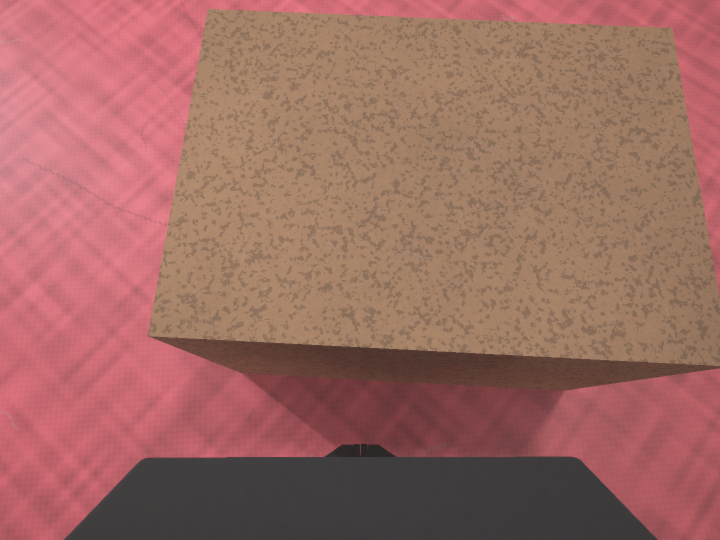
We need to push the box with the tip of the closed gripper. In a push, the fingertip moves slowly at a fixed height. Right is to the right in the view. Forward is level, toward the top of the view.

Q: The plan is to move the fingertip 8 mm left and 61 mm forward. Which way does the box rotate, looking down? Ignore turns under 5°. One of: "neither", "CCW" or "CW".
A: CW

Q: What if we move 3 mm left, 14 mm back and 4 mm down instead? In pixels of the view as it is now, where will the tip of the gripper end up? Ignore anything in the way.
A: (348, 502)
